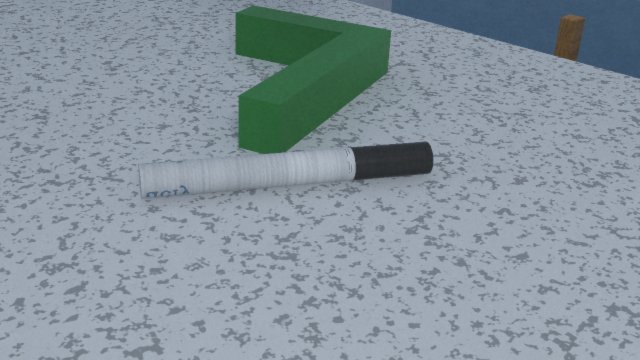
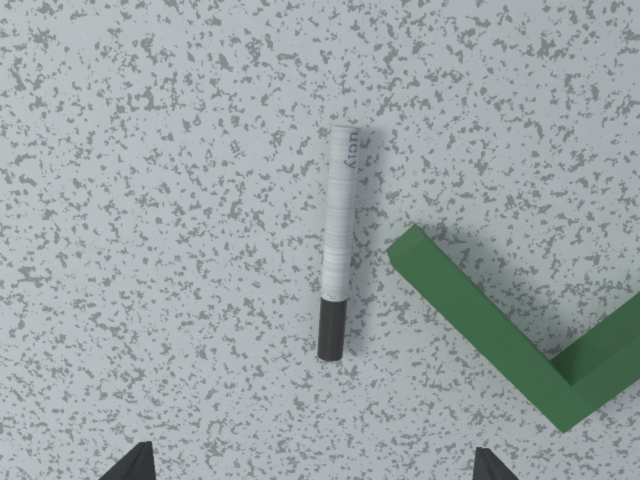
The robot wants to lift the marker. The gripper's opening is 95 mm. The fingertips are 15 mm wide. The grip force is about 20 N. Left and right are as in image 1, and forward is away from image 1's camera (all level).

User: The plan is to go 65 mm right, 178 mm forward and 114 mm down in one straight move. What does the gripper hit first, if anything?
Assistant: Nothing
